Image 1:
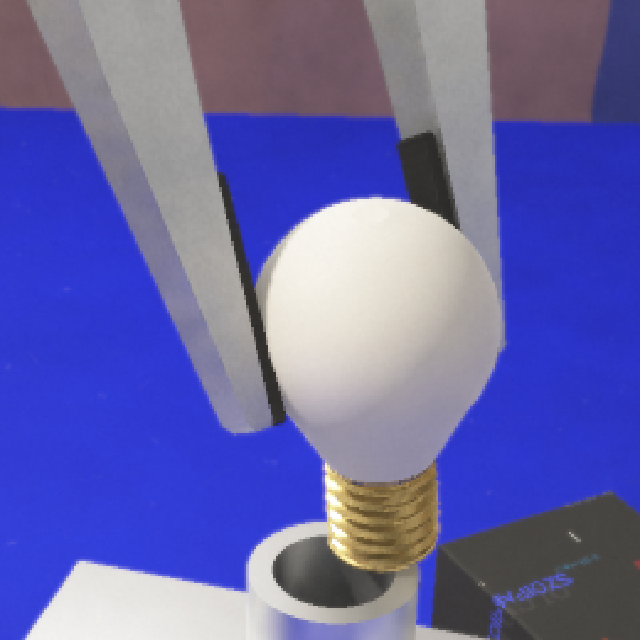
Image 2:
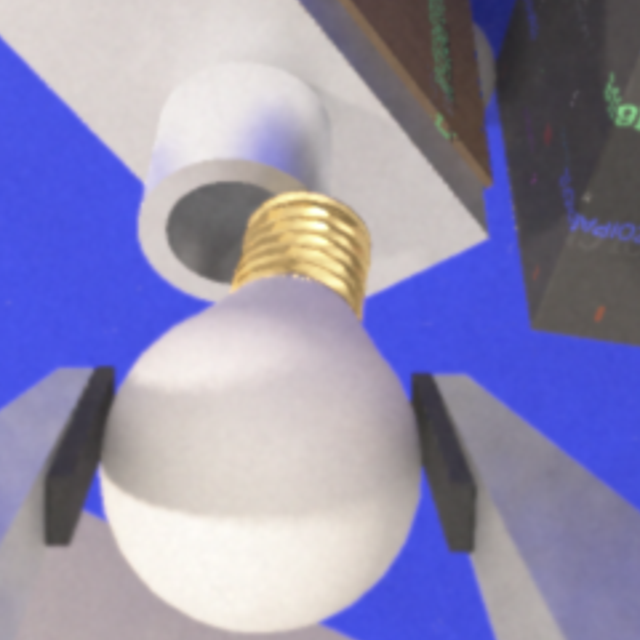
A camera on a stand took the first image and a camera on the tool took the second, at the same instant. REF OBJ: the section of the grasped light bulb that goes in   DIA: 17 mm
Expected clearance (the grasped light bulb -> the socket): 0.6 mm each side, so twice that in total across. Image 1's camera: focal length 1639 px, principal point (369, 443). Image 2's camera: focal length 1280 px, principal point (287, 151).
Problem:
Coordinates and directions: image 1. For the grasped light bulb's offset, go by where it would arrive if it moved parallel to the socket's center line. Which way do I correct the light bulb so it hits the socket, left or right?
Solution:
left

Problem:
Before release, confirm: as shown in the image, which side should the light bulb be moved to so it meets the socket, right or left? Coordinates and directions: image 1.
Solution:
Left

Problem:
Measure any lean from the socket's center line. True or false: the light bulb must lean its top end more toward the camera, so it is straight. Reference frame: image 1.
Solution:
False

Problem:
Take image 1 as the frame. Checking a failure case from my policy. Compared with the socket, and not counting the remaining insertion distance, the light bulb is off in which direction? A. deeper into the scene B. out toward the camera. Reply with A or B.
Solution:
A

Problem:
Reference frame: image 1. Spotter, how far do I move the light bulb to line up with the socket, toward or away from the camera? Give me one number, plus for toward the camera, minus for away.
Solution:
+7.3 mm

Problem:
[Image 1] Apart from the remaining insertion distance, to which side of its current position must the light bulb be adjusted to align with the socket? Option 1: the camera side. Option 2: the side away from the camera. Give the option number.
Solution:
1

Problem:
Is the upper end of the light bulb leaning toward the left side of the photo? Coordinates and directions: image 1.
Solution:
Yes

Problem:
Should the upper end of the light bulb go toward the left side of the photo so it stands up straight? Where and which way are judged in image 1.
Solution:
No

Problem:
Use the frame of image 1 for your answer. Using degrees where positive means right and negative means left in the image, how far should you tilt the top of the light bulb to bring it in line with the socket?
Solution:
4.8°
